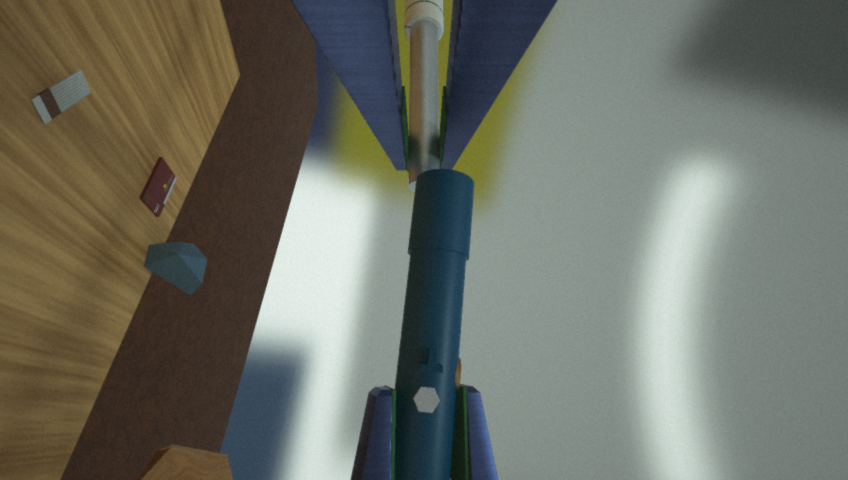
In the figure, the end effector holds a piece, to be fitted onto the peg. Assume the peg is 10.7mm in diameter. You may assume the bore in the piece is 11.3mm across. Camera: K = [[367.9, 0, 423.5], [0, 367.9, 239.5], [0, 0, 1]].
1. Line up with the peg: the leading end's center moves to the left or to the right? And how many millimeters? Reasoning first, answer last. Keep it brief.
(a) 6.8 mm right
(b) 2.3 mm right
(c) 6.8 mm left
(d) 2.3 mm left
Leading end at x=445, y=181, peg at x=424, y=187
Gap along the axis ≈ 3.6 mm
Pushed straight on, it lands at x=445, y=171
Its miss has a component of 21.1 px to the right
Scale that way ≈ 3.1 px/mm
Offset = 21.1 / 3.1 = 6.8 mm
So: c
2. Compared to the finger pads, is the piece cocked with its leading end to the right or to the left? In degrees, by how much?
5° right
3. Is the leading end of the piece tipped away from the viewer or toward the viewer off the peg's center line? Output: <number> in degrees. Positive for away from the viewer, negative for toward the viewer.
0
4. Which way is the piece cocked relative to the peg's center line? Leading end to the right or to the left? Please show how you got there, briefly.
Leading end at x=445, y=181
50 mm back along its center line: x=429, y=352
If it were straight, that would be at x=448, y=353
The difference has a component of 19.5 px to the left
At about 3.75 px/mm, that's 19.5 / 3.75 = 5.2 mm
Its rear end leans asin(5.2 / 50) = 6° that way, so its leading end points to the right
So: Right
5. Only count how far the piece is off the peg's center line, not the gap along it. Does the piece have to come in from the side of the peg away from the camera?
No
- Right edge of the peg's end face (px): x=439, y=186
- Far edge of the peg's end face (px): x=424, y=193
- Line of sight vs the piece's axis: 65°
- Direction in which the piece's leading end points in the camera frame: [0.10, -0.96, 0.27]
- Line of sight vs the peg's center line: 65°
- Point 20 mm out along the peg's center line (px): x=424, y=244
